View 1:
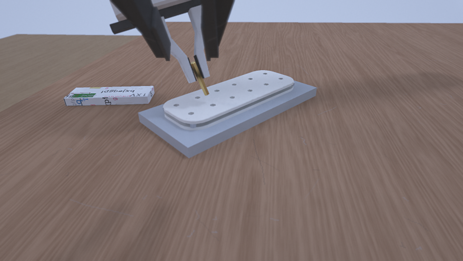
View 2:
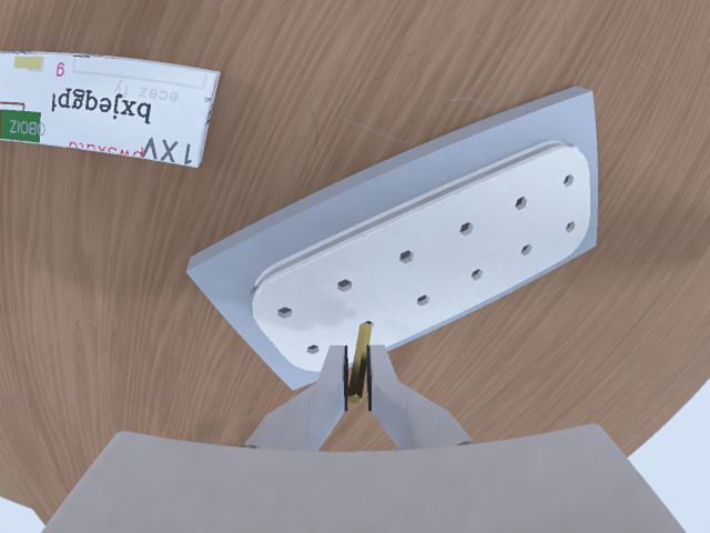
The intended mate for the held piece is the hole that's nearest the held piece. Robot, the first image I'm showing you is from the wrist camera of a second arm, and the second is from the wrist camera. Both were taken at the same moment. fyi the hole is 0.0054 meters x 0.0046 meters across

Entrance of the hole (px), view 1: (212, 105)
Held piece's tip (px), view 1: (207, 94)
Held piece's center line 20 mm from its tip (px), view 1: (197, 73)
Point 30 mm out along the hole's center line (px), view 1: (210, 70)
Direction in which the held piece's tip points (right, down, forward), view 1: [0.33, 0.76, 0.56]
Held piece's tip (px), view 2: (365, 327)
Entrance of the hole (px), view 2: (367, 326)
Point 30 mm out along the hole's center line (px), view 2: (389, 391)
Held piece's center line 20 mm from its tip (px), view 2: (358, 372)
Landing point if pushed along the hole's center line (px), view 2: (360, 312)
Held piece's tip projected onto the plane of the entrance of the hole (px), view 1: (207, 102)
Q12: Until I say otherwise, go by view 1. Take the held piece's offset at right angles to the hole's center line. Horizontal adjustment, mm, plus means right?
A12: 4 mm
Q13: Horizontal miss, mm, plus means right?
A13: -4 mm
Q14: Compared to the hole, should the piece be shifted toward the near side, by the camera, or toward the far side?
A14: Toward the near side, 6 mm.
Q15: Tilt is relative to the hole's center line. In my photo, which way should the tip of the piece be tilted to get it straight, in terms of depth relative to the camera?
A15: Toward the camera
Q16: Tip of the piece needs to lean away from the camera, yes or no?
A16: No
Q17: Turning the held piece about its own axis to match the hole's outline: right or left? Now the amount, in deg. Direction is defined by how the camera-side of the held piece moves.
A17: 0°
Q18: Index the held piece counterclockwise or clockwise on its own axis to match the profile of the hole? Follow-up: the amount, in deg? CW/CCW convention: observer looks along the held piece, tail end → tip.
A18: 0°
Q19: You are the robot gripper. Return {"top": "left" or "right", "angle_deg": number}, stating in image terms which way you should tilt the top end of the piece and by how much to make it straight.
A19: {"top": "right", "angle_deg": 19}
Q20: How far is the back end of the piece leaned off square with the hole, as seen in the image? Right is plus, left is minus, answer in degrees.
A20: -19°
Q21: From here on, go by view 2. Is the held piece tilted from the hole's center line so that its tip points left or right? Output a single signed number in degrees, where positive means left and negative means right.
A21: -18
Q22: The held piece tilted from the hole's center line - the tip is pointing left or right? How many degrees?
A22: 18° right
